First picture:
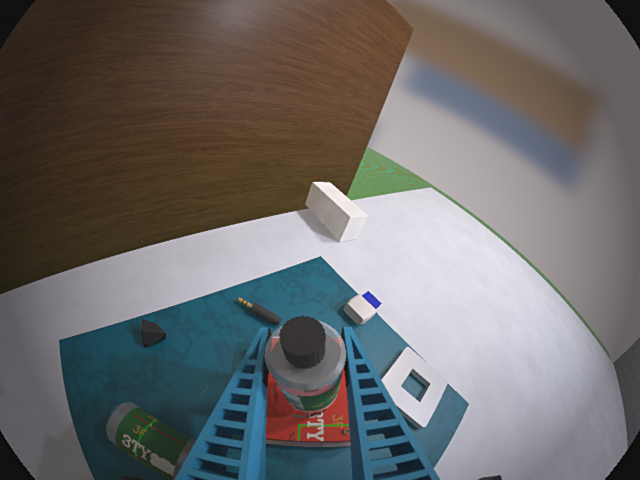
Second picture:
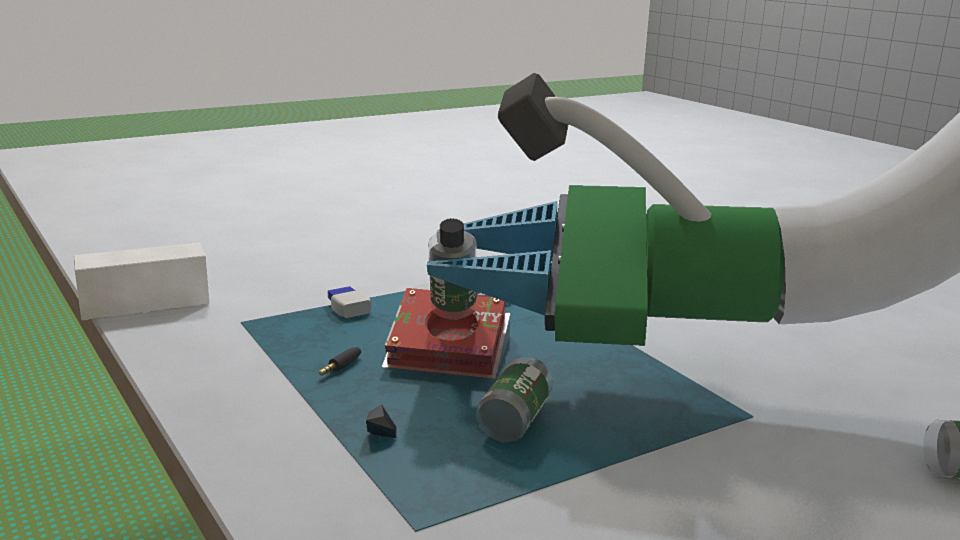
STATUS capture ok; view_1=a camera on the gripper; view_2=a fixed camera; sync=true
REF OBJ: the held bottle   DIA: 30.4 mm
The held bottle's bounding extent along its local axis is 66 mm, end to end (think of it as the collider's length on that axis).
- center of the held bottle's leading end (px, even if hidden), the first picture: (310, 388)
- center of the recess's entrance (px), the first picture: (301, 391)
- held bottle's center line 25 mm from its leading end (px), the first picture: (308, 374)
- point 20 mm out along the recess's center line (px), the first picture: (298, 381)
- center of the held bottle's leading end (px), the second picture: (453, 306)
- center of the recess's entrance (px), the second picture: (452, 321)
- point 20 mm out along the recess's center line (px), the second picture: (451, 298)
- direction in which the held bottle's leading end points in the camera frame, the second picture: [0.00, 0.78, 0.62]
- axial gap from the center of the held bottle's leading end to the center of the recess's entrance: 9 mm
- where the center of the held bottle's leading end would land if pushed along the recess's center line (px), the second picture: (454, 316)
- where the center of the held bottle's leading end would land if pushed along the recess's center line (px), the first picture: (311, 392)
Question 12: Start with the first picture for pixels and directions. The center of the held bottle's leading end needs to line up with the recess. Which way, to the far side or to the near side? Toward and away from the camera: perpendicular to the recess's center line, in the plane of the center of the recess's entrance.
far side
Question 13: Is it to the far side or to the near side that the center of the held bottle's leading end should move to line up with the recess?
far side
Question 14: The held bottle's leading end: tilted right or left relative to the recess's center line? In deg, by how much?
1° right
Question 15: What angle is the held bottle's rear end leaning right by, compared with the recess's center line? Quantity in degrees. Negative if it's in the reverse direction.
-1
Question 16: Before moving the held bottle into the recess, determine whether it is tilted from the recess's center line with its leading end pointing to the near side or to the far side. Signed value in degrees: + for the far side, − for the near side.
1
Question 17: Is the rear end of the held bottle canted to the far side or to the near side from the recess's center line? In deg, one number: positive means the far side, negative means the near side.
-1
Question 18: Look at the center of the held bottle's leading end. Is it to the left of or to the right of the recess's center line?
right
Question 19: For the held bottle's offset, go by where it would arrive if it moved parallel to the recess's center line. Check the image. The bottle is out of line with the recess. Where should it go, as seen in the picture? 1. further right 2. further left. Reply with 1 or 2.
2
